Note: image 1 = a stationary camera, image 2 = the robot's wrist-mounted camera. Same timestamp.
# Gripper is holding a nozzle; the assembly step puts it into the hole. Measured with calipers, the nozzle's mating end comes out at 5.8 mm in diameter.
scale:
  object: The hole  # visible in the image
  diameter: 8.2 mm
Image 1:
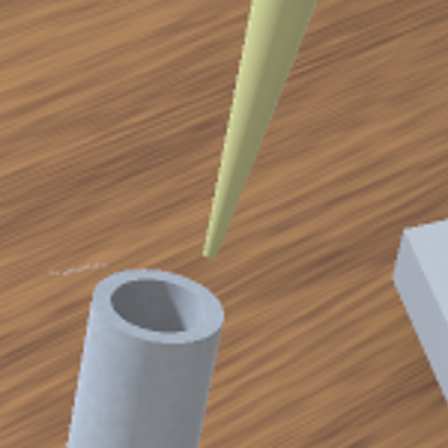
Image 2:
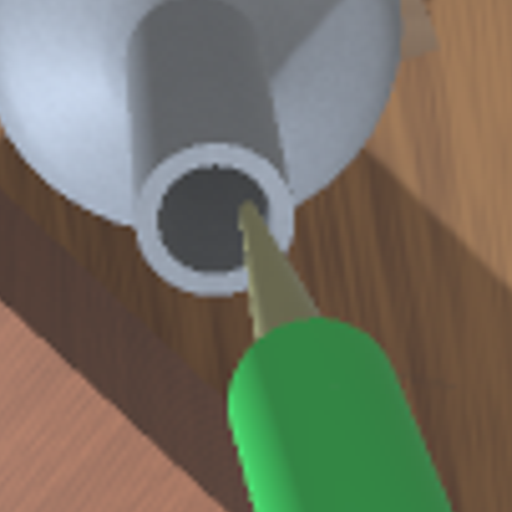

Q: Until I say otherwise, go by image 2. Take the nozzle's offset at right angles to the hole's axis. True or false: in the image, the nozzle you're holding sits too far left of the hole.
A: False

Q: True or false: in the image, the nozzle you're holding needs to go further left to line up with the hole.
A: True

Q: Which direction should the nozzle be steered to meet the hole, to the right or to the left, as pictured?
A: It should be steered to the left.

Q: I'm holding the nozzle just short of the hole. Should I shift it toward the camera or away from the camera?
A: I should shift it away from the camera.

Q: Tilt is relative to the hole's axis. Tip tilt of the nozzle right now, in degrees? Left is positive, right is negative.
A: +4°

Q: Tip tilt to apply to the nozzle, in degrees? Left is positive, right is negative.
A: -4°

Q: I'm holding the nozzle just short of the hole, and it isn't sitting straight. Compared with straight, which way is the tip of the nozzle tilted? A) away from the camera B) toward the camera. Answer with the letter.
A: A

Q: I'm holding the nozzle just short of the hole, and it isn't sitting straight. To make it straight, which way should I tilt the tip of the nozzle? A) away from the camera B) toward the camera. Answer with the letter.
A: B

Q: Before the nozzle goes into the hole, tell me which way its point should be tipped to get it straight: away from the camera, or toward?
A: Toward
